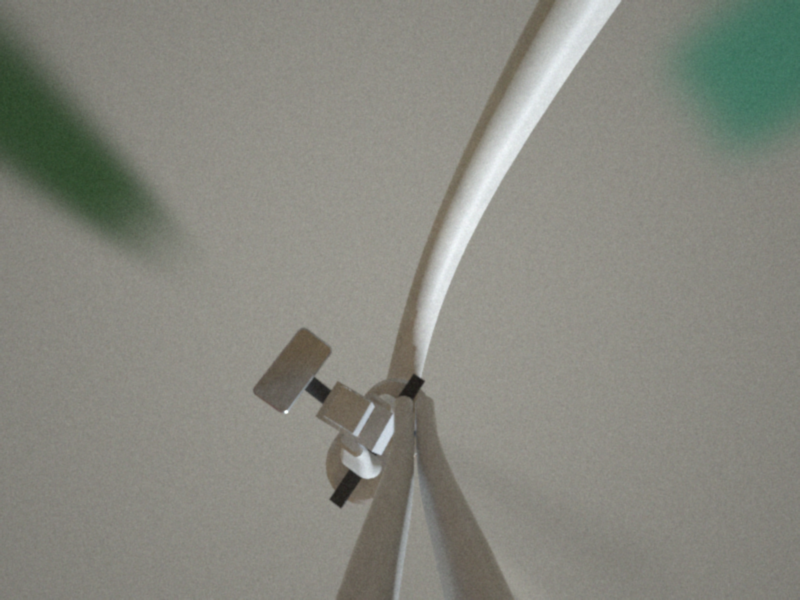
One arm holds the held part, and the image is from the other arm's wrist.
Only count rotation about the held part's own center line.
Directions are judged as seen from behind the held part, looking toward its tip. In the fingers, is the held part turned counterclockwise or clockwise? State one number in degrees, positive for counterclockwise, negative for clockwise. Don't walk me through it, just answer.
-4.3
